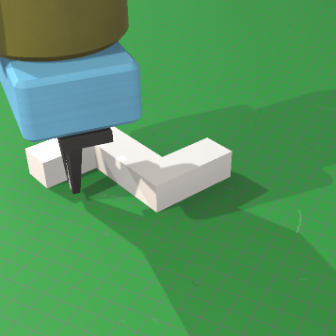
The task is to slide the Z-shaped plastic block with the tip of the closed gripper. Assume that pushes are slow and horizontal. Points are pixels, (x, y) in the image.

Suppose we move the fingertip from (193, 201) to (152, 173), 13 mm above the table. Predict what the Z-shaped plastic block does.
It slides along with almost no turn.
